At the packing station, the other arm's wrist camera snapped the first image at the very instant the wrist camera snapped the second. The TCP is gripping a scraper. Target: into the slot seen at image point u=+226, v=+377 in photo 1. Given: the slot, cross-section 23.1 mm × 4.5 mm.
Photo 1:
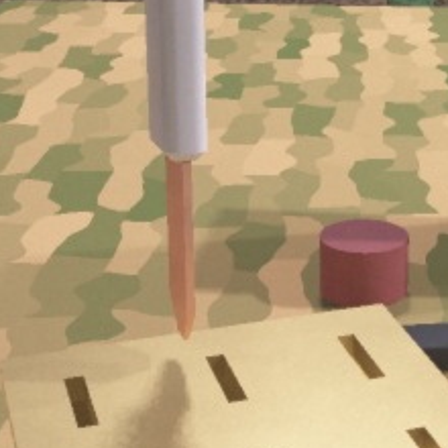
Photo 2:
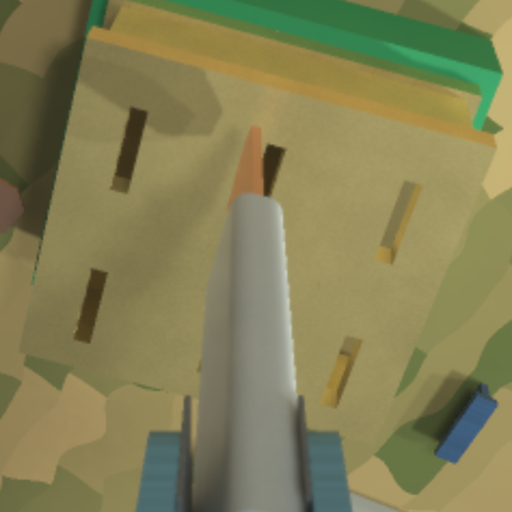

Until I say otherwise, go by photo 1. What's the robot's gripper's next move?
Tilt the scraper's tail end 8 degrees nearer to the camera, pivoting on its tip. Move the scraper 0.9 cm to the right and 0.9 cm nearer to the camera. Then slide it straight in.
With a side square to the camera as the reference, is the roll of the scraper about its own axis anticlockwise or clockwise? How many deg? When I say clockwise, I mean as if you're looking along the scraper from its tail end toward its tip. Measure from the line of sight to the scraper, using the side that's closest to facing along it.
Anticlockwise, 11 degrees
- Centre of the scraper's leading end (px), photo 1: (183, 335)
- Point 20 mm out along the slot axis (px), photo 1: (222, 298)
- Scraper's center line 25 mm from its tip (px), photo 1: (180, 231)
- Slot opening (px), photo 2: (263, 187)
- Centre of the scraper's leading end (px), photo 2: (243, 154)
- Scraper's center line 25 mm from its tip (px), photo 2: (243, 203)
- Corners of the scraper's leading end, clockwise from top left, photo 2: (246, 138), (250, 139), (241, 169), (237, 168)
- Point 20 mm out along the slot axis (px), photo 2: (258, 236)
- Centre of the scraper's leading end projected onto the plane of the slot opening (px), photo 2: (246, 139)
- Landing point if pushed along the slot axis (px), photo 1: (184, 360)
